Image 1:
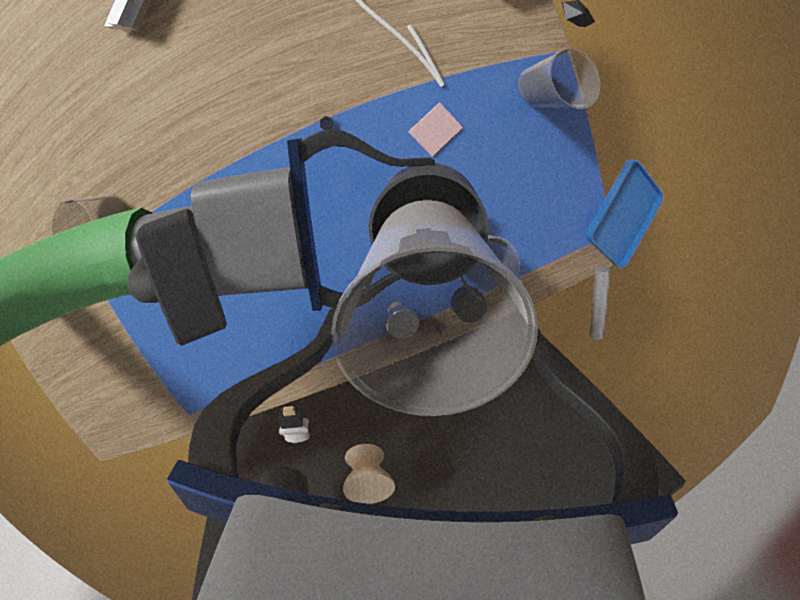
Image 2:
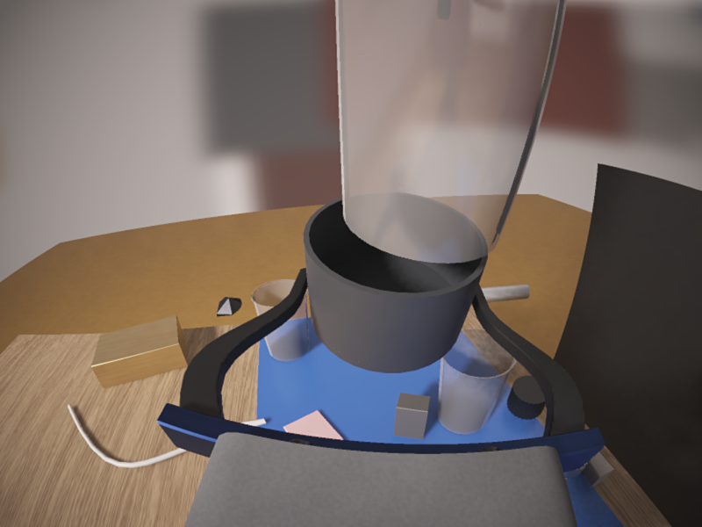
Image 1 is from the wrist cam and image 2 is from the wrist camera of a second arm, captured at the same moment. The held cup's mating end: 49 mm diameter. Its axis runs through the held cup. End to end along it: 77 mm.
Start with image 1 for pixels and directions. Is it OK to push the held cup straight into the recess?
Not yet. Tilt the held cup's rear end 3° left, pivoting on its tip. Shift the held cup 7 mm toward the camera. Then push it straight in.
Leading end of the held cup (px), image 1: [427, 249]
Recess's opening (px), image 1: [428, 231]
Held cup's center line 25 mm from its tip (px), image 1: [429, 271]
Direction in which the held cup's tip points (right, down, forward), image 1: [0.02, -0.48, 0.87]
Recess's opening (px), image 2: [397, 231]
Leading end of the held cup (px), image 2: [422, 216]
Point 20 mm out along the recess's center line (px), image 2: [403, 173]
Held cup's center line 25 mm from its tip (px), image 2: [435, 137]
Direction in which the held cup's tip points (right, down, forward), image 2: [-0.05, 0.82, 0.57]
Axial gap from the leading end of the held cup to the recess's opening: 7 mm
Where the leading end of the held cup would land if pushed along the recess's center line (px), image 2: [419, 234]
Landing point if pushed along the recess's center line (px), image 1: [427, 244]

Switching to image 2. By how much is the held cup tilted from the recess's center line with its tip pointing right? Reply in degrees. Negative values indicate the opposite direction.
-1

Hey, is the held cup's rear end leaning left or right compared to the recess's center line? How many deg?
1° right

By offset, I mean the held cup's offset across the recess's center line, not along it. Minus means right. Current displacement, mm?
-7 mm

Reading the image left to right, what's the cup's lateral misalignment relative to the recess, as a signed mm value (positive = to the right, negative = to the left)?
+7 mm
